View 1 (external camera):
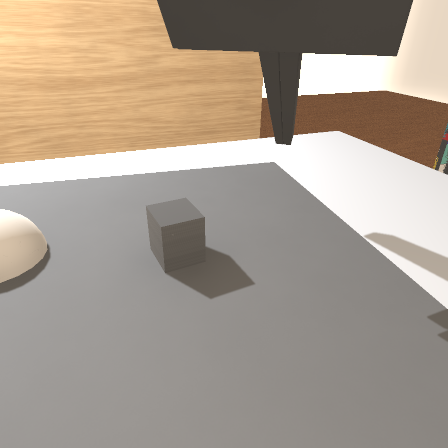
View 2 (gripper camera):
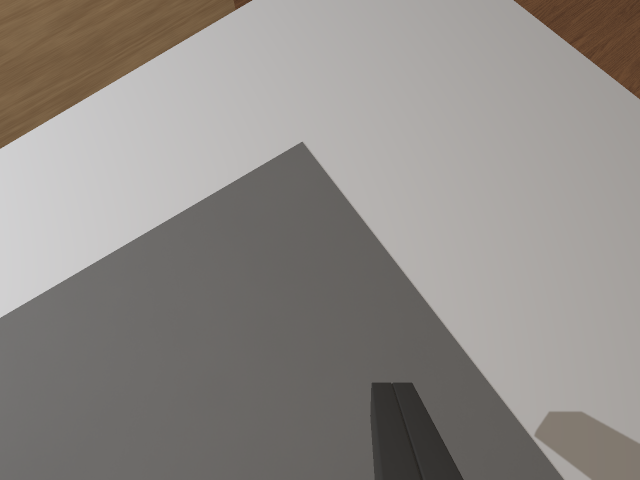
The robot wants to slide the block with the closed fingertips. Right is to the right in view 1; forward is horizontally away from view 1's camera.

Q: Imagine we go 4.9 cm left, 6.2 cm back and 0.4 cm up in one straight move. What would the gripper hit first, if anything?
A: Nothing
